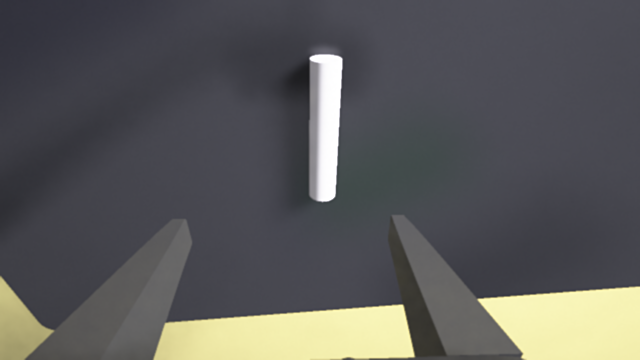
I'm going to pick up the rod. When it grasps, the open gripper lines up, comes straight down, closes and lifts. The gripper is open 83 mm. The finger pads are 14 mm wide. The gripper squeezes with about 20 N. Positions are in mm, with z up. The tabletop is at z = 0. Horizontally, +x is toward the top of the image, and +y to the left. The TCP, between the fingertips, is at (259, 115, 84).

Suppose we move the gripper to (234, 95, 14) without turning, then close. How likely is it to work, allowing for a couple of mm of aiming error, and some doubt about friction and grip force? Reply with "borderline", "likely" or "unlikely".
borderline

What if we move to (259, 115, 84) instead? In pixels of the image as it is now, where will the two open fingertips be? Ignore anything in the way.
(188, 230) and (388, 226)

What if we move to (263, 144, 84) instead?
(114, 224) and (319, 220)

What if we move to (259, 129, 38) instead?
(187, 172) and (346, 169)

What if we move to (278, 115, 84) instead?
(179, 192) and (394, 188)

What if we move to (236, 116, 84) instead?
(195, 269) and (380, 265)

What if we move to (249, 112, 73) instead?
(206, 229) and (388, 226)

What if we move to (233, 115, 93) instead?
(194, 290) and (387, 285)

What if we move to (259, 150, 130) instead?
(27, 332) and (303, 326)
